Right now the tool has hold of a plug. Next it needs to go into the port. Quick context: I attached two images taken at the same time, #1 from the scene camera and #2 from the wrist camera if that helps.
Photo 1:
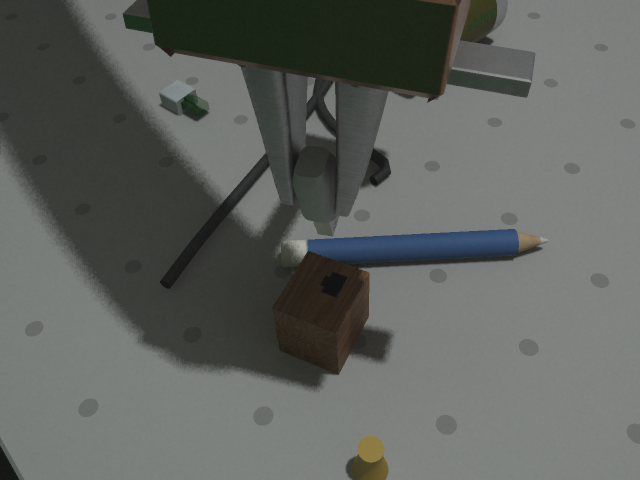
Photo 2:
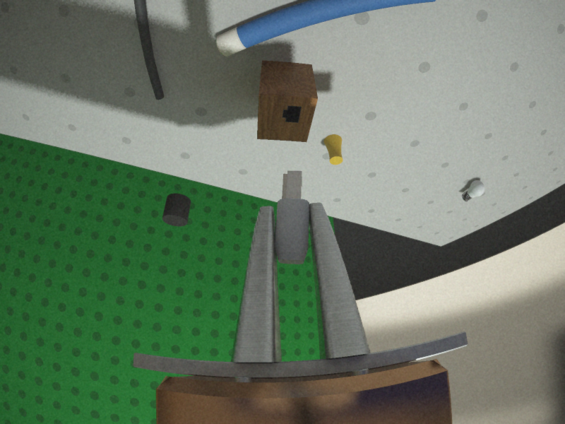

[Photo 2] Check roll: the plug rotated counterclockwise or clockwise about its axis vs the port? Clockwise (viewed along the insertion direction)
counterclockwise
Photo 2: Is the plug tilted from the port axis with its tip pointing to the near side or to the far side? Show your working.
Tip at [295, 175]
30 mm back along its center line: [292, 236]
If it were straight, that would be at [297, 233]
The difference has a component of 4.2 px to the far side
At about 0.88 px/mm, that's 4.2 / 0.88 = 4.8 mm
Its tail end leans asin(4.8 / 30) = 9° that way, so its tip points to the near side
Answer: near side
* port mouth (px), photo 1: [334, 284]
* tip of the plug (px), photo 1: [329, 223]
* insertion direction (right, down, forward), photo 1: [0.05, 0.64, 0.77]
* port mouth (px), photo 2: [293, 114]
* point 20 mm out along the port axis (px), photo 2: [294, 138]
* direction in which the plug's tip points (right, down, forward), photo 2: [0.06, -0.95, 0.31]
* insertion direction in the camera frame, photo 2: [-0.01, -0.89, 0.47]
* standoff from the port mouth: 43.8 mm
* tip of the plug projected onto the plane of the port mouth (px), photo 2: [292, 115]
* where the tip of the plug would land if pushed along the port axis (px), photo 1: [332, 285]
